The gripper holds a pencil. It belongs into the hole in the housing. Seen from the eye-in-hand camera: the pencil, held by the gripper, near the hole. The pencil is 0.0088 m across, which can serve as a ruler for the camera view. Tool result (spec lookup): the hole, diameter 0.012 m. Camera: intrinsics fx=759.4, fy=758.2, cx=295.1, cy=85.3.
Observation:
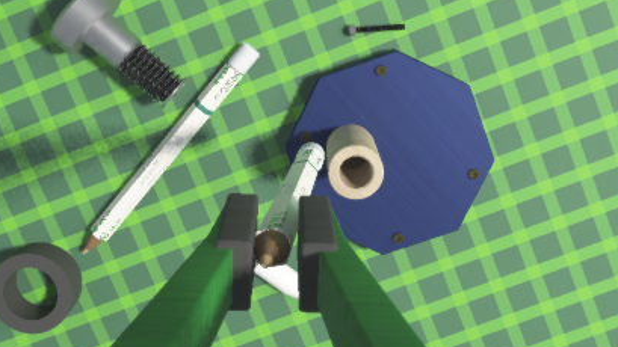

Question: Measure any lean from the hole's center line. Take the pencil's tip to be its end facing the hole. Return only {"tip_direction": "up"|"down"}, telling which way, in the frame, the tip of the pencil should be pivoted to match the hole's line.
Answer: {"tip_direction": "up"}
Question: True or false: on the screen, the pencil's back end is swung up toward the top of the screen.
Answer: True
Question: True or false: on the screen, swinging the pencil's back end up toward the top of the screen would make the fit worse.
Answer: True
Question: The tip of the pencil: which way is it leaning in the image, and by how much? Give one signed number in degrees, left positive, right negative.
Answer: -4°
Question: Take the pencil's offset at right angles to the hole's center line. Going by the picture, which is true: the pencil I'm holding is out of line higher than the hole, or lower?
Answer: higher
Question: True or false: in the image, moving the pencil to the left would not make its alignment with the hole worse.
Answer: False
